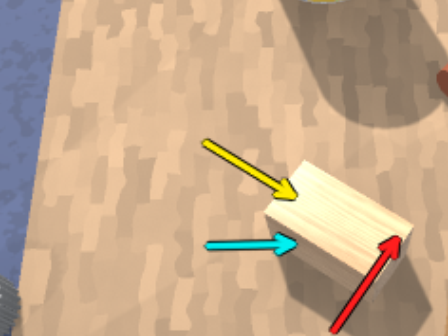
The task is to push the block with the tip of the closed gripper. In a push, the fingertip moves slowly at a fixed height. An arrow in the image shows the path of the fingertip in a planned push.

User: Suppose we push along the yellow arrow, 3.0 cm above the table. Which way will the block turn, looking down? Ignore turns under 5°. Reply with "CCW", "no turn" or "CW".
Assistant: no turn
